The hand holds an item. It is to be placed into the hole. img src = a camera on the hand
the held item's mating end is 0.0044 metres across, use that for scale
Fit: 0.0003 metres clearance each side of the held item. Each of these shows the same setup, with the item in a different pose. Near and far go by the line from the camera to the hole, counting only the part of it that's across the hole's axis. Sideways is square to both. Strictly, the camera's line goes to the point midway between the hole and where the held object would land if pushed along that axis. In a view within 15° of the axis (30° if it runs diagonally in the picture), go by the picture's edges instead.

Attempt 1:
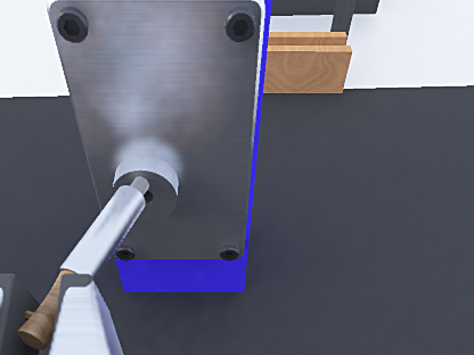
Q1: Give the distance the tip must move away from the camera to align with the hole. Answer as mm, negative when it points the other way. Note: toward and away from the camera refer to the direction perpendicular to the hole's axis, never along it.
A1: 6
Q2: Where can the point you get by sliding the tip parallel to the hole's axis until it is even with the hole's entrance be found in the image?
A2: (142, 180)

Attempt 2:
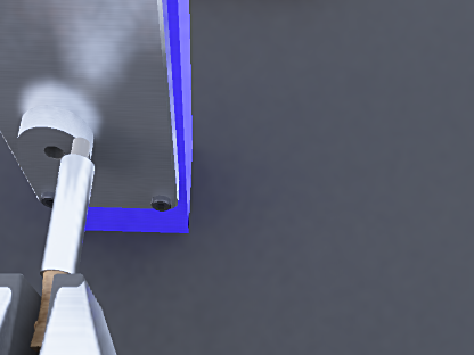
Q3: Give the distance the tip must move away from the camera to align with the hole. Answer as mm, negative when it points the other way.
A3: 7
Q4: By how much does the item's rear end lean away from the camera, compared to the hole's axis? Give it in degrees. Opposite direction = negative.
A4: 3
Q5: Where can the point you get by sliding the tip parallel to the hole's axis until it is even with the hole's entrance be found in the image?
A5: (81, 141)

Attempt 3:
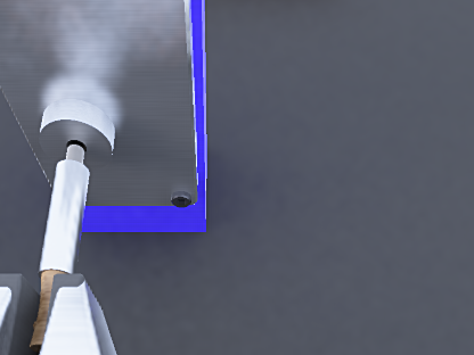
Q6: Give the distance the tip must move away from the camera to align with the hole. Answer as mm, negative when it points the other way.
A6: 0
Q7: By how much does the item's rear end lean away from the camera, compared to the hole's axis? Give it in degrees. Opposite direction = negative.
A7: 0
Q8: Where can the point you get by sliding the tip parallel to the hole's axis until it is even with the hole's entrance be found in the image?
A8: (76, 147)

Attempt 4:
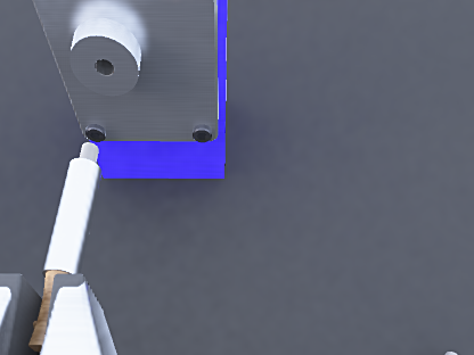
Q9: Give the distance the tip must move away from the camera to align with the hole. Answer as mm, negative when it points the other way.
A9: -4
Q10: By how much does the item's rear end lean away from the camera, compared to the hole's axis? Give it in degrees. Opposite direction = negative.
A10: 2
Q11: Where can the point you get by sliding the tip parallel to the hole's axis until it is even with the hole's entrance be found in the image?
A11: (102, 78)

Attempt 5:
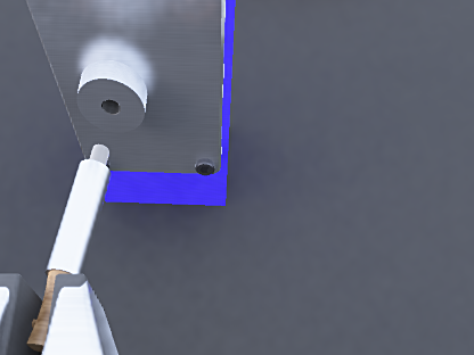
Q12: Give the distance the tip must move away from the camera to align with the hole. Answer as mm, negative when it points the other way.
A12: 2
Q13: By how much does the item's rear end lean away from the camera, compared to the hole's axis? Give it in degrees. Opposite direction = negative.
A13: 2
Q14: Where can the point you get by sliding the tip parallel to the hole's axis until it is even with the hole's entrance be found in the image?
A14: (109, 102)

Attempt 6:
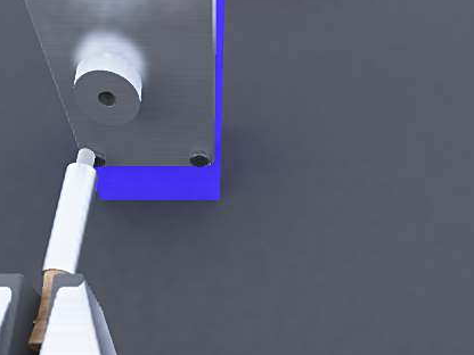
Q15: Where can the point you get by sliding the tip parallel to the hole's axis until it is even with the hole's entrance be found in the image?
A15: (95, 97)

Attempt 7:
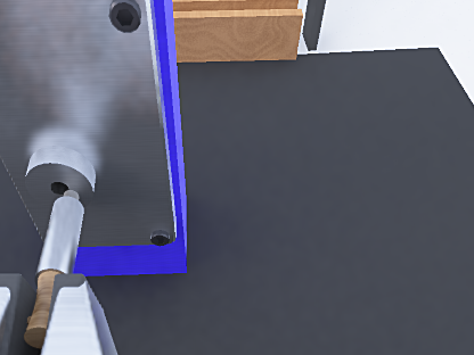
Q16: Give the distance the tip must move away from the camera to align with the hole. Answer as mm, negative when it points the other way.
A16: -1
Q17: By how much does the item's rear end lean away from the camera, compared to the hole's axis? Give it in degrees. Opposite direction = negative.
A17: -14
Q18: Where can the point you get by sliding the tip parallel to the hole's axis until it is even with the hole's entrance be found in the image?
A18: (71, 194)
